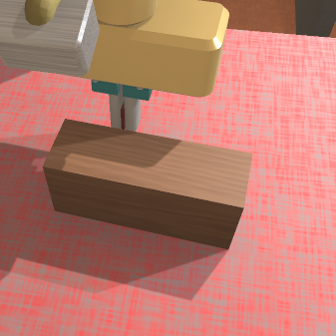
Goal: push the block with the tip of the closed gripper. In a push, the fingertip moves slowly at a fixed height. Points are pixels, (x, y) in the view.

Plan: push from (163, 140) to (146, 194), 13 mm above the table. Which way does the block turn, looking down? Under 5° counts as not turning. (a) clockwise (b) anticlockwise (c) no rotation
c
